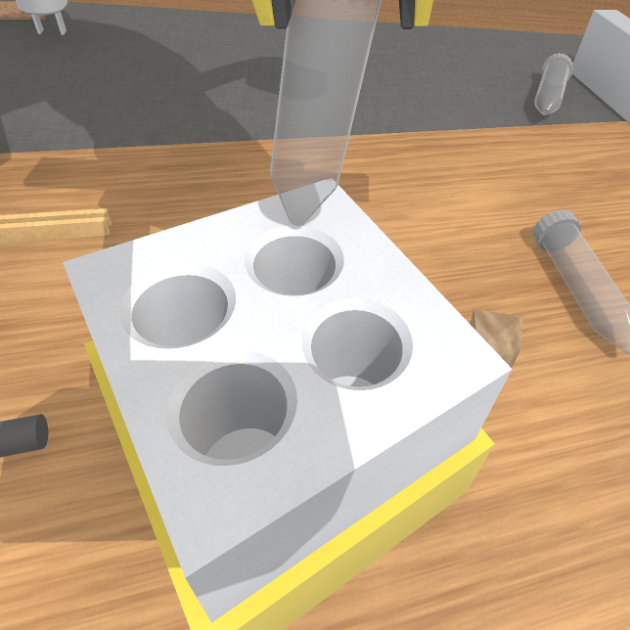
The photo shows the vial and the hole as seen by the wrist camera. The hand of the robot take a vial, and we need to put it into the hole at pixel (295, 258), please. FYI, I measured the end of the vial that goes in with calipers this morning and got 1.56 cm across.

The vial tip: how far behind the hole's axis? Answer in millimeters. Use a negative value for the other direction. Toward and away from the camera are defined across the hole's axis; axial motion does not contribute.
+11.4

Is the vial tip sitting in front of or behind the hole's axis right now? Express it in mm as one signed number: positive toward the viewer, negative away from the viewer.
-11.4

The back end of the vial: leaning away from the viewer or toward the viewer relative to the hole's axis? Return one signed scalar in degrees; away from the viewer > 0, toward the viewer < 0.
-1

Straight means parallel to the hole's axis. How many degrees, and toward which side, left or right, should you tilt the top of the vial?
7 degrees, left
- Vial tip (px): (297, 220)
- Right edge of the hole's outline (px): (335, 258)
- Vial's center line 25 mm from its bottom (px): (311, 135)
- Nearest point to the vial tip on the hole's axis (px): (295, 252)
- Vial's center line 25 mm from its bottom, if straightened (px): (296, 133)
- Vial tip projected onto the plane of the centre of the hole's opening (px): (297, 225)
